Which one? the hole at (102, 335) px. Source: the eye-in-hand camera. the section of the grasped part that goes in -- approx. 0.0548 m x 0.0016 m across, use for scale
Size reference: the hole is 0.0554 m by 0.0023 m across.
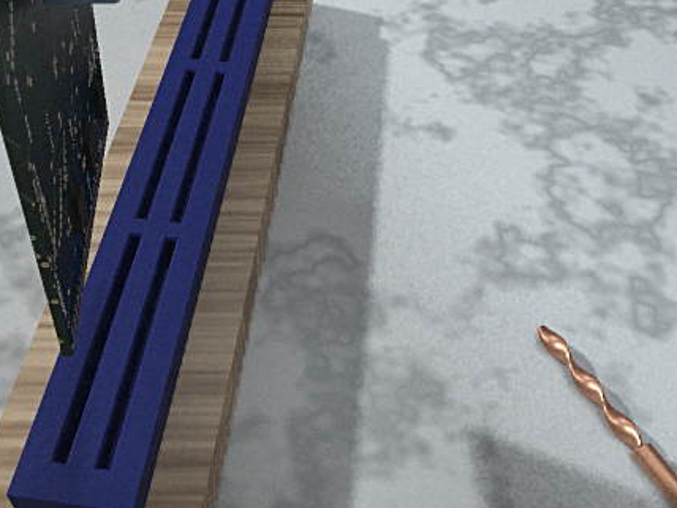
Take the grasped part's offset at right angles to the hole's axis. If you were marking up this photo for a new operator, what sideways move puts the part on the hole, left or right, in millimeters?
Left, 2 mm
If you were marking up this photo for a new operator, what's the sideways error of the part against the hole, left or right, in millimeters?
Right, 2 mm
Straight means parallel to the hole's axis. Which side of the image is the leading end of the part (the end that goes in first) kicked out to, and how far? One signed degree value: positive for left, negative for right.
1.8°
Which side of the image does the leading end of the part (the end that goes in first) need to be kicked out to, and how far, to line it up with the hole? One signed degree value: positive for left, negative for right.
-1.8°
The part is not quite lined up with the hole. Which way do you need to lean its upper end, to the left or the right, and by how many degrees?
To the left, 1.8°
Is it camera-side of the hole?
No.
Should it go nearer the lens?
Yes
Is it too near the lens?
No
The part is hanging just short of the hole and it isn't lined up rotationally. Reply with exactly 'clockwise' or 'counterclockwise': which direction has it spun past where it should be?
counterclockwise
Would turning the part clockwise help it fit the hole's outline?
Yes.
